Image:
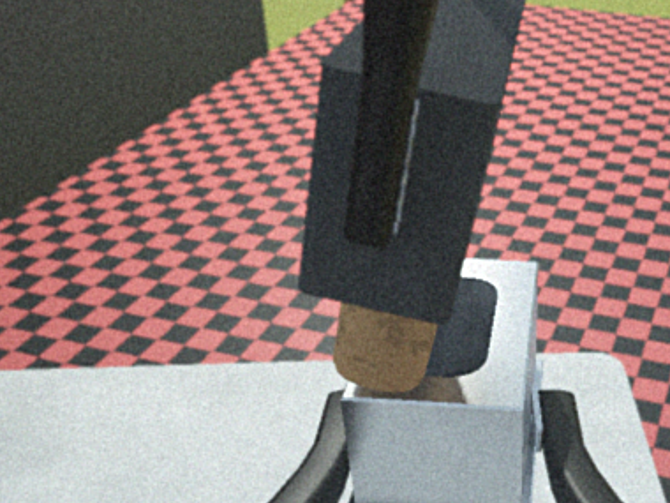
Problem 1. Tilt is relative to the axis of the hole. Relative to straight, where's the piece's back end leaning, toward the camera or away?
It's leaning away from the camera.
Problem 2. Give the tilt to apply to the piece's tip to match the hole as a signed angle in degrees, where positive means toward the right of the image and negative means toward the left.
+13°
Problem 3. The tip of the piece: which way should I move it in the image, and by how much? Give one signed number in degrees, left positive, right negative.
-13°
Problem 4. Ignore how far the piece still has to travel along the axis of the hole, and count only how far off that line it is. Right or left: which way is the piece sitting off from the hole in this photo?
left
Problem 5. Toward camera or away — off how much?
8.6 mm toward the camera.
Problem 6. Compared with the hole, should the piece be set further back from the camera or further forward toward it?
Further back
